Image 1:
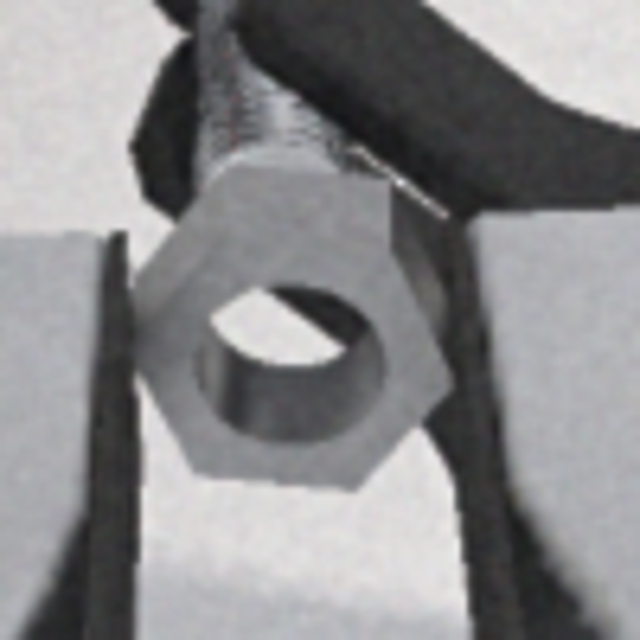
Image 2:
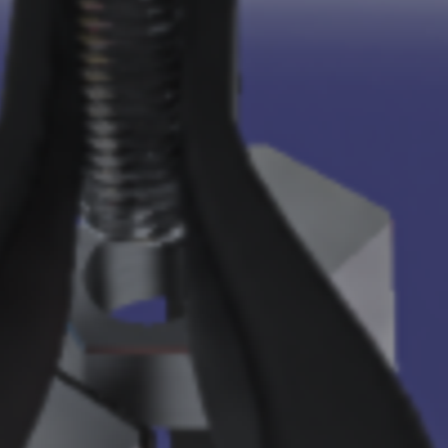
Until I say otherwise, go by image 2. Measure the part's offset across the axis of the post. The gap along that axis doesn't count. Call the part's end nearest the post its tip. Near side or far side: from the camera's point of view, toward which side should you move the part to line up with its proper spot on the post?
Far side
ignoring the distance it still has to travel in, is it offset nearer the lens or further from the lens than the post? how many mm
nearer the lens, 1 mm
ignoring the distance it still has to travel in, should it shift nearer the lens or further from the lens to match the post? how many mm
further from the lens, 1 mm
